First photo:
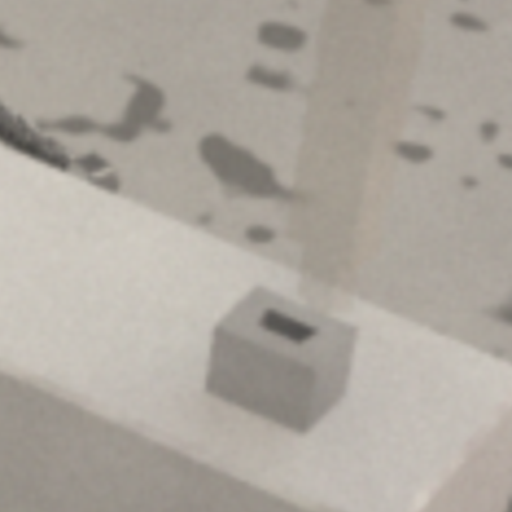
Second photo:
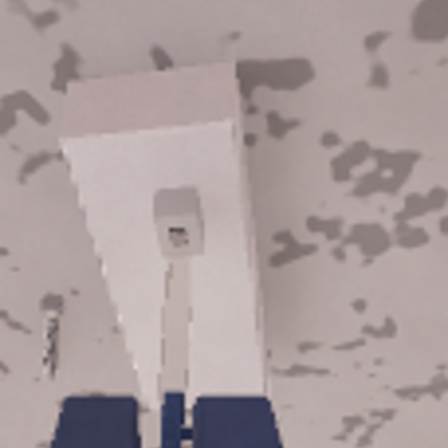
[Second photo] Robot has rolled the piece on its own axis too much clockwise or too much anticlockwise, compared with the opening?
clockwise
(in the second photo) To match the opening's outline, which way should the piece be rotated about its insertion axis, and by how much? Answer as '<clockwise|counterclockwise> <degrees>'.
counterclockwise 10
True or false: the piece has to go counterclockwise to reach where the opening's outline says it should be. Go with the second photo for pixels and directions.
True.
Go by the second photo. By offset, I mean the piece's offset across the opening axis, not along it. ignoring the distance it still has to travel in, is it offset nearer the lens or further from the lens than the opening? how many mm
nearer the lens, 2.9 mm
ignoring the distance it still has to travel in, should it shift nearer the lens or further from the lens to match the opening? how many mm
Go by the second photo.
further from the lens, 2.9 mm
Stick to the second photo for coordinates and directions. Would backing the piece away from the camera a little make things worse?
No
